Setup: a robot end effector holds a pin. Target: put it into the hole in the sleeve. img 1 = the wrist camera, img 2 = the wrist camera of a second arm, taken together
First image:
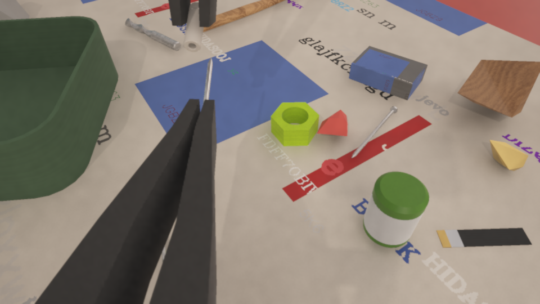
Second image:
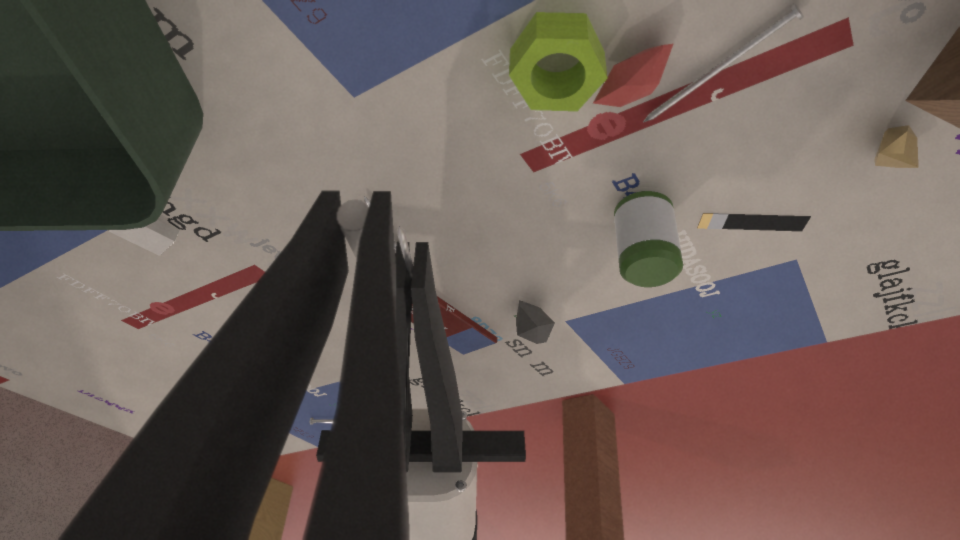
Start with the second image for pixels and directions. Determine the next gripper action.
Move the pin 9.9 mm left and 3.8 mm toward the camera. Then push it straight in.
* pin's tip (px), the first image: (211,57)
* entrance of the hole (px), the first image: (192,46)
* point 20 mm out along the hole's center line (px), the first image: (186,82)
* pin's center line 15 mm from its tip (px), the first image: (207,83)
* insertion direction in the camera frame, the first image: [0.03, -0.91, 0.42]
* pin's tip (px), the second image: (399,226)
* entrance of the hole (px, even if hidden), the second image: (368,250)
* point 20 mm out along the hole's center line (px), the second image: (378,272)
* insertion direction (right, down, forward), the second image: [0.02, -0.31, -0.95]
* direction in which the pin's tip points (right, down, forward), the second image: [0.02, -0.31, -0.95]
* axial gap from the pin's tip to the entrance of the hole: 0.2 mm
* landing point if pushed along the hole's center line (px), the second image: (399,226)
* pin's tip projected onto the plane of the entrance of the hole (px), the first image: (211,57)
